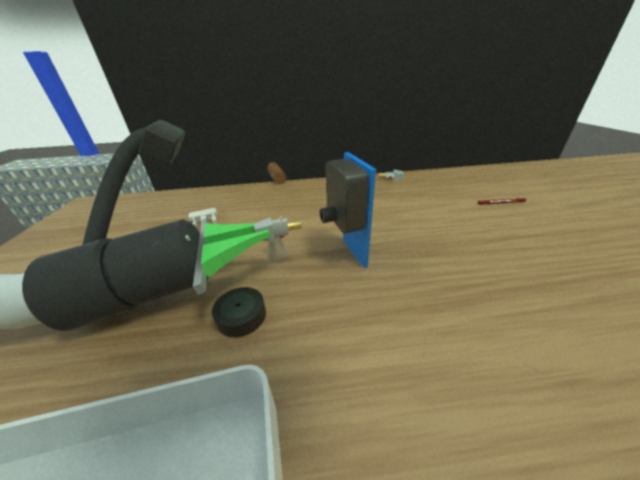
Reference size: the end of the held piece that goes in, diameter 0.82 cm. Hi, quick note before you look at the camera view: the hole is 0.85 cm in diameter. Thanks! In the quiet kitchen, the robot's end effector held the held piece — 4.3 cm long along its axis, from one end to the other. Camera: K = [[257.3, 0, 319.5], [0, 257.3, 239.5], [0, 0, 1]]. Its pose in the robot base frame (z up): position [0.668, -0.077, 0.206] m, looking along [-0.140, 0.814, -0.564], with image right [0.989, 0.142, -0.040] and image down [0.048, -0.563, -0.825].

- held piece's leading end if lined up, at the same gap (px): (300,220)
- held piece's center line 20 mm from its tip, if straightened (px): (280,228)
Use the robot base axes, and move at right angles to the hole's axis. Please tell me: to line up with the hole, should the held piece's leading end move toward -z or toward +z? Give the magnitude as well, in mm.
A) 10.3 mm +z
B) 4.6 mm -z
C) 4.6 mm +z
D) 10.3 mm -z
C
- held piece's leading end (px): (300,224)
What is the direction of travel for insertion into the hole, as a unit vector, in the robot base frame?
[0.89, 0.46, 0.00]
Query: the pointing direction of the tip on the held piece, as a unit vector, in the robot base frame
[0.90, 0.43, -0.02]
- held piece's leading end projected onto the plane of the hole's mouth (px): (321,220)
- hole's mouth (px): (321,216)
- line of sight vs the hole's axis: 74°
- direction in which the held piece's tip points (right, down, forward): [0.96, -0.18, 0.23]
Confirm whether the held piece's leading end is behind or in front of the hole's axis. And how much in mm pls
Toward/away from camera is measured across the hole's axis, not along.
Unclear from this view: probably between 6.0 mm in front and 10.0 mm behind. I'd look again from closer, or from another side.
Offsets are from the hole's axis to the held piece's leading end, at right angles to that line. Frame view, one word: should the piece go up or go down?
up
